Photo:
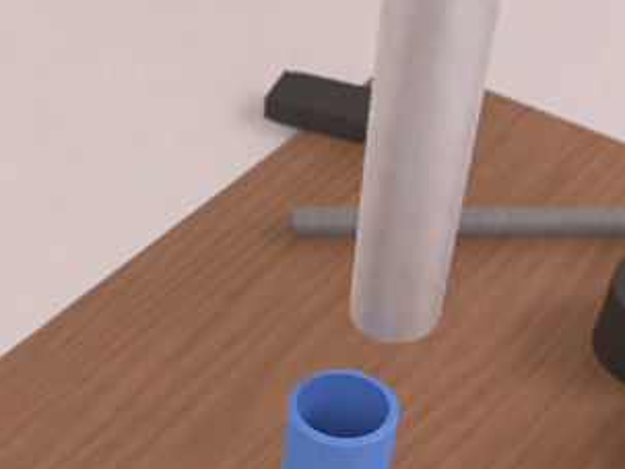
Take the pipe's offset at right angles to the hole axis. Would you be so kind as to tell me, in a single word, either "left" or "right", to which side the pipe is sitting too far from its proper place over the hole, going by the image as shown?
right
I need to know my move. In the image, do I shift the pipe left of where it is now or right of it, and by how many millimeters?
Left of it, 5 mm
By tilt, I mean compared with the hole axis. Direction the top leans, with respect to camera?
Toward the camera.
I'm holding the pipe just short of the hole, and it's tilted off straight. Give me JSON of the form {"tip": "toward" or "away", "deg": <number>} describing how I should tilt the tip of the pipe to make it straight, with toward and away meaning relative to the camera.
{"tip": "toward", "deg": 8.0}
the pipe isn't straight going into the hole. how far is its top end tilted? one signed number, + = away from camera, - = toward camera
-8.0°
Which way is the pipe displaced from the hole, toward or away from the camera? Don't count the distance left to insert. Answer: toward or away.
away
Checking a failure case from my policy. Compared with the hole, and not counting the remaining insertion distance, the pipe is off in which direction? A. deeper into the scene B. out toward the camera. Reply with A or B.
A
